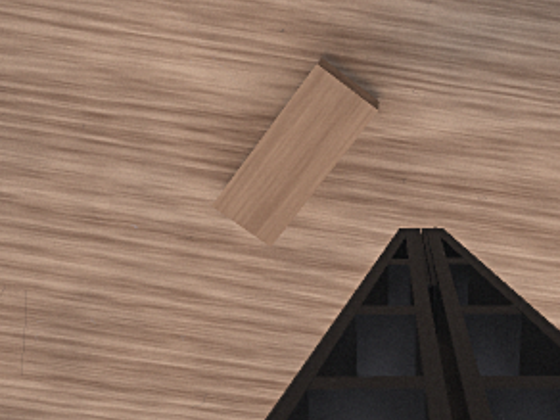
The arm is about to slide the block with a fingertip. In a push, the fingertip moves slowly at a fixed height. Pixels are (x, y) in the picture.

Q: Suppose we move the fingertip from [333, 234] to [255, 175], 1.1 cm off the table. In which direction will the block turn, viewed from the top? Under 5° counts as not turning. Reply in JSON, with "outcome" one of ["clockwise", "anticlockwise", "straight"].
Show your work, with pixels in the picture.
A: In the picture, it goes mostly left.
The center of mass is at [296, 152].
The push's line passes below the center of mass.
Pushing left, below the center of mass, turns it clockwise.
Answer: {"outcome": "clockwise"}
